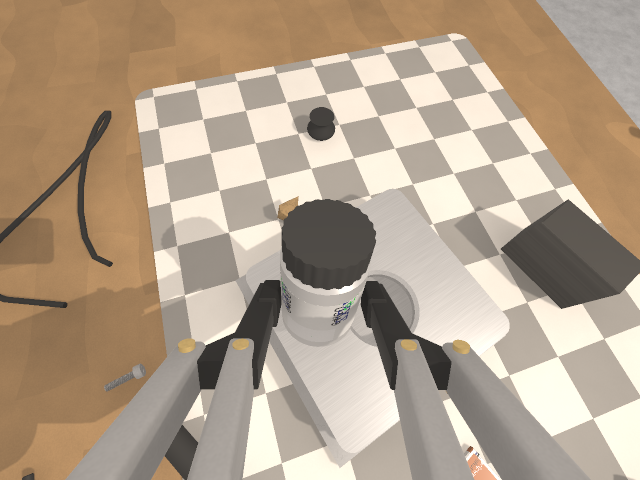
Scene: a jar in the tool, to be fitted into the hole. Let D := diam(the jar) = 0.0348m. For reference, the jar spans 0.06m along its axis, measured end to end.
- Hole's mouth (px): [381, 307]
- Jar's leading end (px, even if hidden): [317, 313]
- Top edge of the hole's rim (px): [378, 273]
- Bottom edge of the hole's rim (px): [383, 343]
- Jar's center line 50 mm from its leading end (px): [326, 249]
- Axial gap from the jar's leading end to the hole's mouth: 19.5 mm
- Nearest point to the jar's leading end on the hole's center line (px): [389, 299]
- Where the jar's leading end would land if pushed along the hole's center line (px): [316, 320]
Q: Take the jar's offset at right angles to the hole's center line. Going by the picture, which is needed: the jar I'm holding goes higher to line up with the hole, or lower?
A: higher
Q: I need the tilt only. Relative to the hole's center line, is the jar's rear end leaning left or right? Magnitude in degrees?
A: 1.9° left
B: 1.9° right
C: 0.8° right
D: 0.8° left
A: B
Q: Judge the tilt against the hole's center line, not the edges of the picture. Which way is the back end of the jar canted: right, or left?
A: It's canted right.
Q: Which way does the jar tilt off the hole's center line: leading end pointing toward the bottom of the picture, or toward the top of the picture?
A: Down
